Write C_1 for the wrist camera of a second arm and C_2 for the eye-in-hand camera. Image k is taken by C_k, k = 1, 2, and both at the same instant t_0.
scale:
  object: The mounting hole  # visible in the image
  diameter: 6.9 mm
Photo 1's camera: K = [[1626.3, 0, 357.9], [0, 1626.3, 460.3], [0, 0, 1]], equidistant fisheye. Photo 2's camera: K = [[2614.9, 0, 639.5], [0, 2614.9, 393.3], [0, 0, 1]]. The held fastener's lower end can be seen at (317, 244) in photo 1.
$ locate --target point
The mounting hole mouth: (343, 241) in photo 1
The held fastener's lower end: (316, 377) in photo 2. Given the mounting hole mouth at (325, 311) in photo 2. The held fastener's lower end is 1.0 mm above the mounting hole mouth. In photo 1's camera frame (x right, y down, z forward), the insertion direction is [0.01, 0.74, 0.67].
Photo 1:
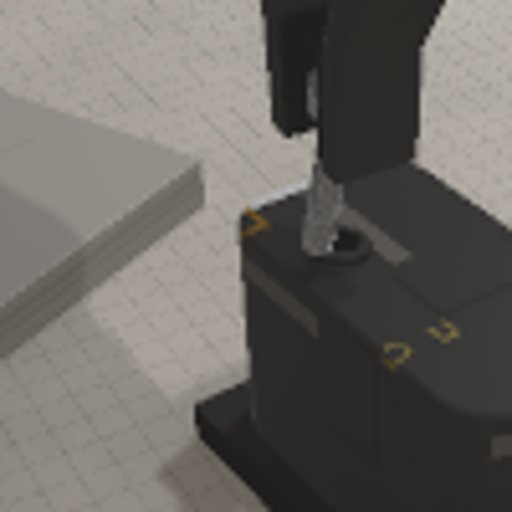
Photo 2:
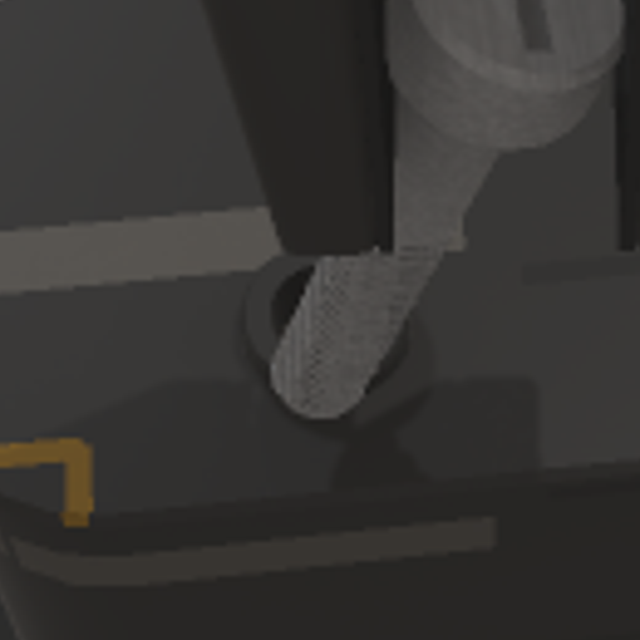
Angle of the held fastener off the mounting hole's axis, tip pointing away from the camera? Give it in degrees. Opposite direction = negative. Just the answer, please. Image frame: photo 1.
15.9

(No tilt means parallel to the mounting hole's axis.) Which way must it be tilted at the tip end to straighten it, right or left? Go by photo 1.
right

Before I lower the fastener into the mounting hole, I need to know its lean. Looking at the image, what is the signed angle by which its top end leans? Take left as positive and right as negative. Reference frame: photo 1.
-7.5°

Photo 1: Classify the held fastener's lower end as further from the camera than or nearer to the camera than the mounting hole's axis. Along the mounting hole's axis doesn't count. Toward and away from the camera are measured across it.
nearer

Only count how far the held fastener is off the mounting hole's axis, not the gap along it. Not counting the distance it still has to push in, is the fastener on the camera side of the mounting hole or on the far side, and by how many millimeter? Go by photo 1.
On the camera side, 2.1 mm.

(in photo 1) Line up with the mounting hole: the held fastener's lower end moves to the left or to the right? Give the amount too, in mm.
4.8 mm right
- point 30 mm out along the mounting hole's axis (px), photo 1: (339, 99)
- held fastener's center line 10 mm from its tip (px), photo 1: (323, 208)
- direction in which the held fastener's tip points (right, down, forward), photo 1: [-0.13, 0.53, 0.84]
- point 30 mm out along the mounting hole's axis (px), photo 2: (287, 26)
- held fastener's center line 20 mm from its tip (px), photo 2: (402, 214)
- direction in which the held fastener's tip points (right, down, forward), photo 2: [-0.34, 0.44, 0.83]
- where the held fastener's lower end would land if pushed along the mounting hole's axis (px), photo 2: (317, 384)
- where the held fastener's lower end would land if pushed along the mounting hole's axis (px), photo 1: (317, 248)

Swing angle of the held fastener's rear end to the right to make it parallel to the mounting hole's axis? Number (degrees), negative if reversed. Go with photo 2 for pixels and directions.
-17.3

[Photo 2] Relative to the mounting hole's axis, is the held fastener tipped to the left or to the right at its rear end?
right
